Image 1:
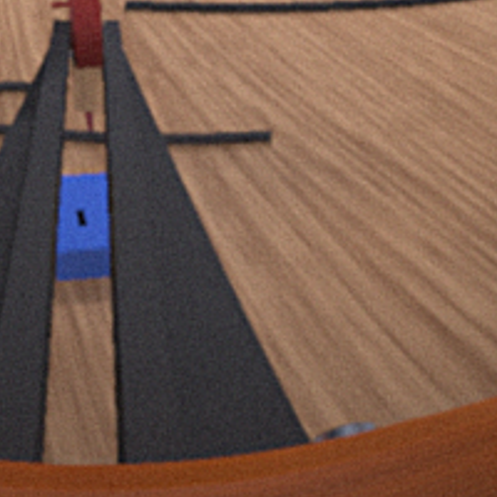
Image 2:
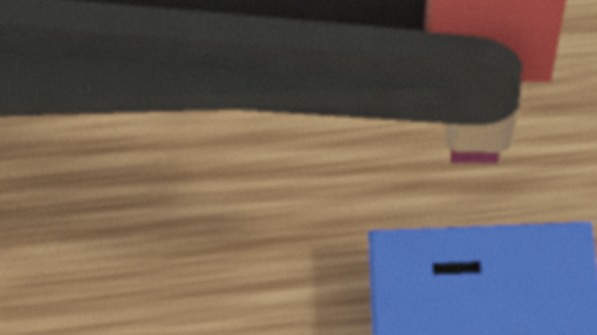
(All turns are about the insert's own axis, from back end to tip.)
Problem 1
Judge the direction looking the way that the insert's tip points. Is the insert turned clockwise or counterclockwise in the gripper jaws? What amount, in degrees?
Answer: counterclockwise, 8°
